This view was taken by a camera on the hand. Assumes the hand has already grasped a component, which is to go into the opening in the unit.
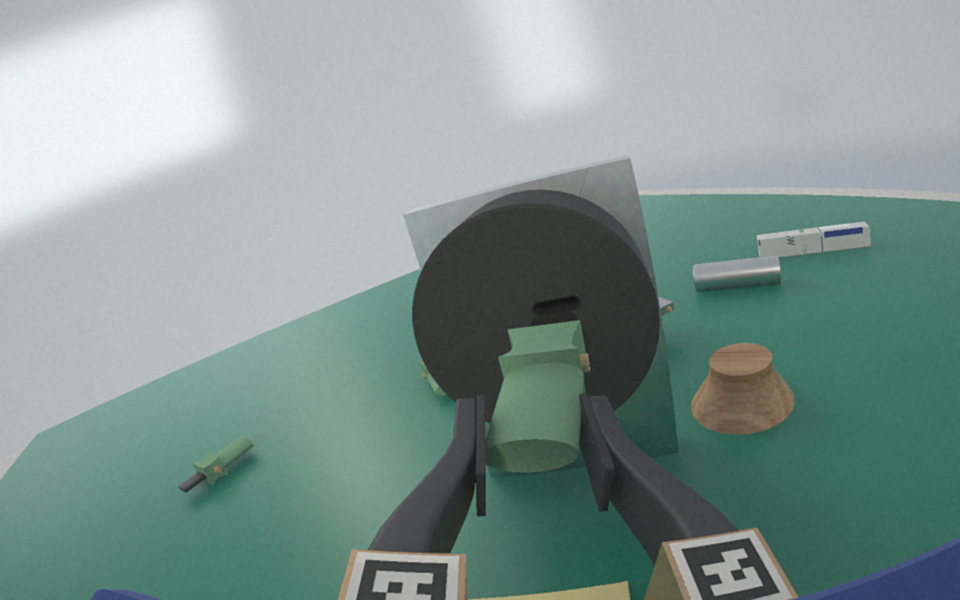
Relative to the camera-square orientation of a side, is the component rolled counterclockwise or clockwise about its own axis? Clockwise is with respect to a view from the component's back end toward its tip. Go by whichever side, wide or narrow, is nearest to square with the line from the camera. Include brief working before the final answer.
Across its tip, its midline runs from (533, 320) to (574, 315)
Square to the camera, that would run from (533, 314) to (574, 321)
So it's rolled about 19° counterclockwise
Answer: Counterclockwise
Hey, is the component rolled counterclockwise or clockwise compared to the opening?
Clockwise
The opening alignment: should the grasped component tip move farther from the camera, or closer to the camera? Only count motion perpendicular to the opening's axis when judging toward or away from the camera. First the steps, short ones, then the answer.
Tip at (553, 318), opening at (556, 307)
Gap along the axis ≈ 12.1 mm
Pushed straight in, it lands at (556, 305)
Its miss has a component of 2.0 px closer to the camera
Scale that way ≈ 2.57 px/mm
Offset = 2.0 / 2.57 = 0.8 mm
Answer: Farther
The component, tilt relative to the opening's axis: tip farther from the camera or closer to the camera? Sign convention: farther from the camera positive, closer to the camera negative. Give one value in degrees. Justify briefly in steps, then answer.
If it were straight, the component would be seen about 23° from end-on
It's seen about 27° from end-on
Its back end leans 27 - 23 = 4° farther from the camera, so its tip points closer to the camera
Answer: -4
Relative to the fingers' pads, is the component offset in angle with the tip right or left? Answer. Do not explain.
Right
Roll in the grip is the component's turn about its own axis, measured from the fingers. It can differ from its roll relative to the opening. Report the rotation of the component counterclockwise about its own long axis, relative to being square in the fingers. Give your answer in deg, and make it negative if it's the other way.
14
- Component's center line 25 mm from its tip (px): (547, 355)
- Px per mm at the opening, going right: 2.7
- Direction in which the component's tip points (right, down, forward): [0.21, -0.41, 0.89]
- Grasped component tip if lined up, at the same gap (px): (554, 320)
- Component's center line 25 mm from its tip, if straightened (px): (548, 350)
